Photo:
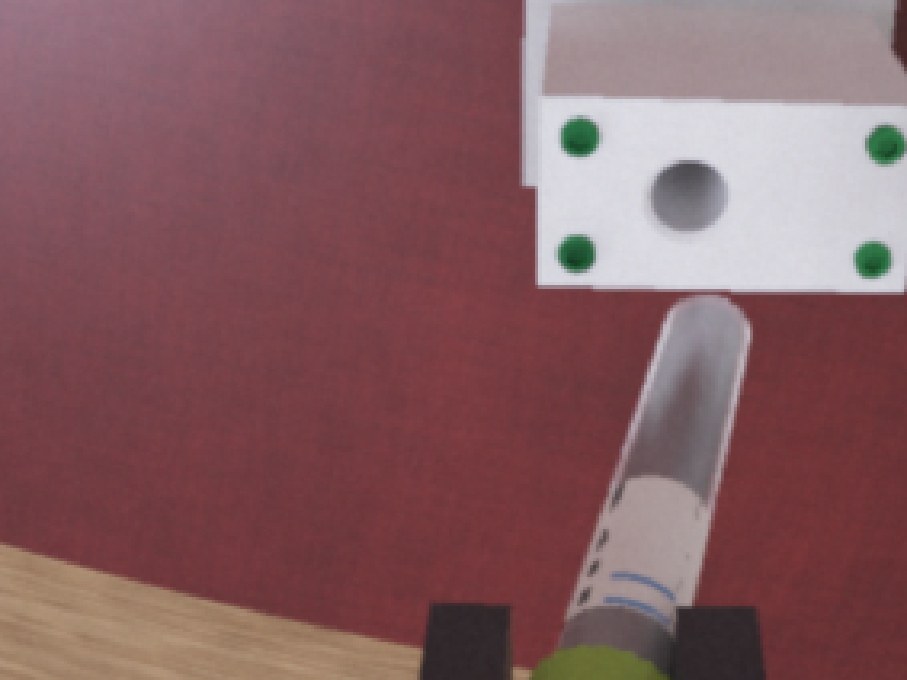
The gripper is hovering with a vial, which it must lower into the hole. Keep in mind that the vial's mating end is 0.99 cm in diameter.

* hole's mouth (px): (689, 199)
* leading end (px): (708, 328)
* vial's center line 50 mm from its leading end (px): (630, 609)
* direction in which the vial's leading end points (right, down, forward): [0.23, -0.33, 0.91]
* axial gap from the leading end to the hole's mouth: 38.2 mm
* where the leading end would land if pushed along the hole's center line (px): (689, 194)
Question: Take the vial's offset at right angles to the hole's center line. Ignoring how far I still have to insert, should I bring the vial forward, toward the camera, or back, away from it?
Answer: I should bring it back.
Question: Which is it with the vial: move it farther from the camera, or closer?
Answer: Move it farther from the camera, 0.8 mm.
